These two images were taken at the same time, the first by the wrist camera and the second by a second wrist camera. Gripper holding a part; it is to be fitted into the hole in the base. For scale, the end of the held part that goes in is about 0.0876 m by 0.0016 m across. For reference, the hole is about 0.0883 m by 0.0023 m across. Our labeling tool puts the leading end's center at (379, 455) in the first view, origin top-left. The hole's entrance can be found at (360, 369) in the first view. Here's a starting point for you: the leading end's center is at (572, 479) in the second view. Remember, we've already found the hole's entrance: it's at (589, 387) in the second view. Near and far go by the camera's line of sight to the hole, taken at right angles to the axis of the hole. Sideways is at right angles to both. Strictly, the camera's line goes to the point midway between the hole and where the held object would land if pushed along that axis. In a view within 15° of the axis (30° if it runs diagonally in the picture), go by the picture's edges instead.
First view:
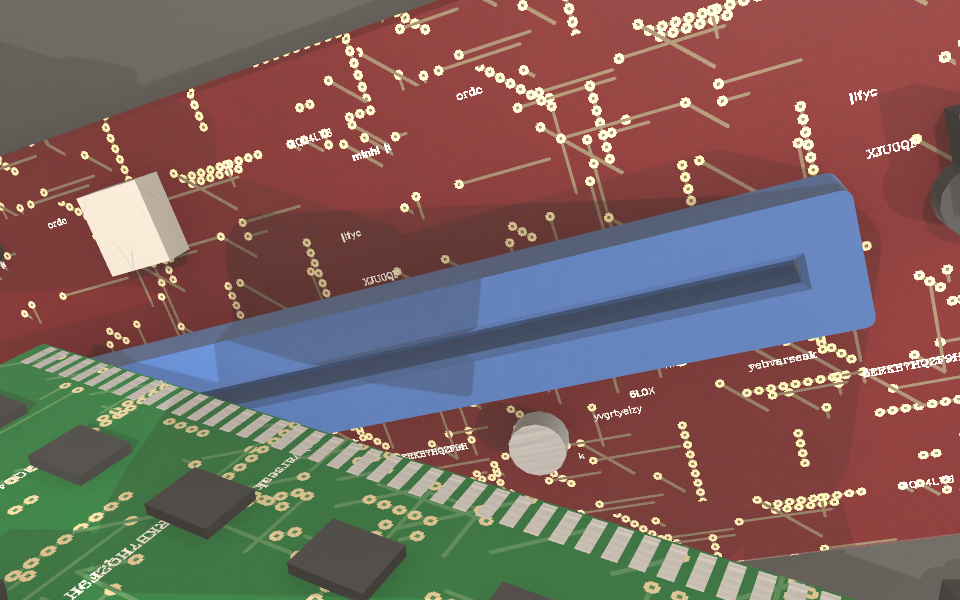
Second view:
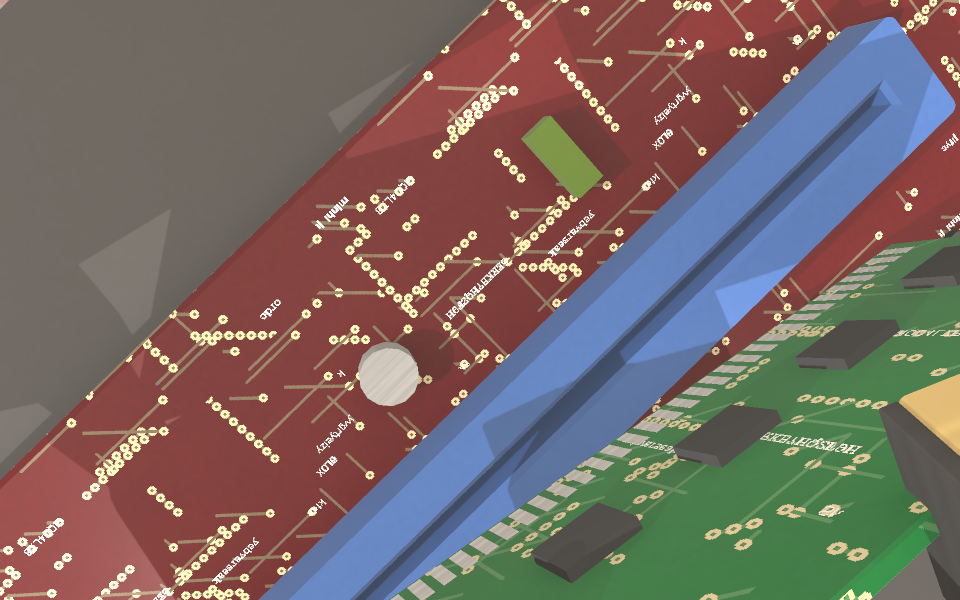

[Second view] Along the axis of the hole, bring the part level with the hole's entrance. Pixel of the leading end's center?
(529, 421)
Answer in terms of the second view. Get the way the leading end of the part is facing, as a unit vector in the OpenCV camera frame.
[-0.38, 0.04, 0.92]
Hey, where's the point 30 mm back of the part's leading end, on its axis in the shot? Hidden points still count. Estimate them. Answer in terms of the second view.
(849, 568)
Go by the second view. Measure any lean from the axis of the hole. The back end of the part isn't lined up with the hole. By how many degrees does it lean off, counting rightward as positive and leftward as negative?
+13°
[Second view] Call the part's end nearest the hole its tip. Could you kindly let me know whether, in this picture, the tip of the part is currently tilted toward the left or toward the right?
The tip is tilted toward the left.
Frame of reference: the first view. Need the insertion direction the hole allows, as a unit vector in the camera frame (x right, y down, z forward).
[0.21, -0.35, 0.91]
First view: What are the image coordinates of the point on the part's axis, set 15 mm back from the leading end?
(259, 567)
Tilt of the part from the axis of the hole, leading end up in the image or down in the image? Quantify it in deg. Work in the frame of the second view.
Down, 11 deg
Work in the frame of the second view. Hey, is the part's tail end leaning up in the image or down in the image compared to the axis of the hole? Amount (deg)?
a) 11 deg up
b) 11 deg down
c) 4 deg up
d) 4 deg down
a
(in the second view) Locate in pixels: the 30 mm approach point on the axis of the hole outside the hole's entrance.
(717, 501)
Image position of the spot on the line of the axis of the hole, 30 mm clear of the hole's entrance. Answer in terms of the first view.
(222, 547)
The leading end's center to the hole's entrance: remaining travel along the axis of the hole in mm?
16 mm
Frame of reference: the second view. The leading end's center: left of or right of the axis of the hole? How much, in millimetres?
Left, 7 mm
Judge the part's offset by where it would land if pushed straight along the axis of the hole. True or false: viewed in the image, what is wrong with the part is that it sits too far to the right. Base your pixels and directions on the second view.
False
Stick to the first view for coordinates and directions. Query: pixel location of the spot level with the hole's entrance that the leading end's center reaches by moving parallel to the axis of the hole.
(427, 373)
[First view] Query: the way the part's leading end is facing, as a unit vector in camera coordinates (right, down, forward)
[0.48, -0.39, 0.79]
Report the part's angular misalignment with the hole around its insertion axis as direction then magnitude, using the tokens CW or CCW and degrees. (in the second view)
CW 18
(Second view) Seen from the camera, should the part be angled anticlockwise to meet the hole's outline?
Yes
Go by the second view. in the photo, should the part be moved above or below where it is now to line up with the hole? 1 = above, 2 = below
1
